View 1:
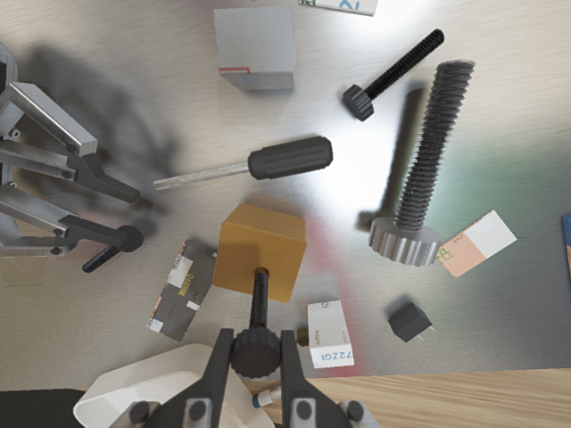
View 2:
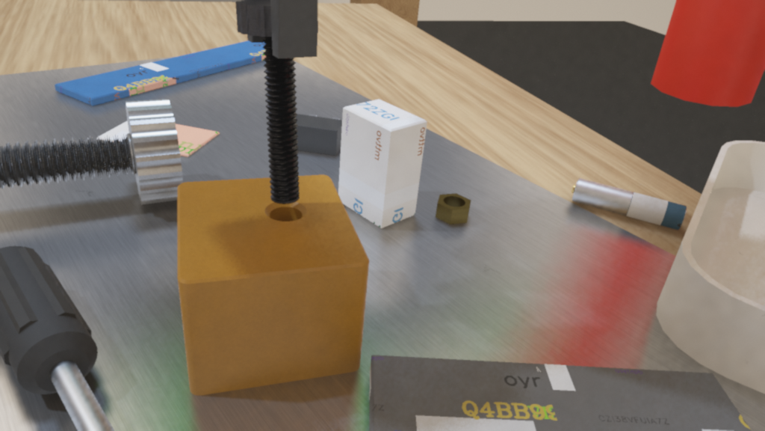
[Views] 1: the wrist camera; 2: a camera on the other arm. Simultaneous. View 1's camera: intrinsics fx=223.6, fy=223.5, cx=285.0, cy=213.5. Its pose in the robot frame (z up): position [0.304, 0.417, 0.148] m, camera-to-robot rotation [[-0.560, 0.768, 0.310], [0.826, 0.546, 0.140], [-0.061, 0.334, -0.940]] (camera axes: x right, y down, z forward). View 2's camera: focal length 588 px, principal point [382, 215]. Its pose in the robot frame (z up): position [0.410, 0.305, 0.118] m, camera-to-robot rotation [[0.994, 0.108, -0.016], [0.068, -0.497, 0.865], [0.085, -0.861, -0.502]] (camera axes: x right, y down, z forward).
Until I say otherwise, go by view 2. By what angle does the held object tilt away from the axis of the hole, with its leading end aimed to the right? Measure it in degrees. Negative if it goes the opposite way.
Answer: 2

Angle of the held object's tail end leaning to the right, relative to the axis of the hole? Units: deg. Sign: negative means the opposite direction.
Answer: -2

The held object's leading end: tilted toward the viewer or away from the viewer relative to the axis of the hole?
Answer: toward

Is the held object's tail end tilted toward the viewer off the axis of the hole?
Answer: no

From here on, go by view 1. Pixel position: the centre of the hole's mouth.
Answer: [261, 274]

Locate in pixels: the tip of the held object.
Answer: [261, 278]

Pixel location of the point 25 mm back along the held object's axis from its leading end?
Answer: [259, 310]

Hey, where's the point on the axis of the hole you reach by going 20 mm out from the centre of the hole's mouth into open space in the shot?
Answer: [254, 297]

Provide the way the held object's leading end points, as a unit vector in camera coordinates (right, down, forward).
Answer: [-0.06, -0.34, 0.94]

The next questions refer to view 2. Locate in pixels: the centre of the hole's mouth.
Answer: [285, 210]

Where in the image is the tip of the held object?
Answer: [285, 198]

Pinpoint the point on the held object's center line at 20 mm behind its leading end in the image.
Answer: [282, 127]

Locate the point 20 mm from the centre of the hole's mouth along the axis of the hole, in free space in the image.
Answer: [286, 143]

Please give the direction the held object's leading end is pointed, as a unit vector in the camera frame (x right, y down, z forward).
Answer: [-0.03, 0.91, 0.41]

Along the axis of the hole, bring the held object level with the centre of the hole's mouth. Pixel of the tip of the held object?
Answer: [285, 209]

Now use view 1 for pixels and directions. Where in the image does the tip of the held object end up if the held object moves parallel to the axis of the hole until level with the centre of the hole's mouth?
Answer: [262, 274]

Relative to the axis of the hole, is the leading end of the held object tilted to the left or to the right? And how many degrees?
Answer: 7 deg left

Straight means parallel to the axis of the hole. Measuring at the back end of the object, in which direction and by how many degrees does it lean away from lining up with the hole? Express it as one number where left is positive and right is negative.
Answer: -7°
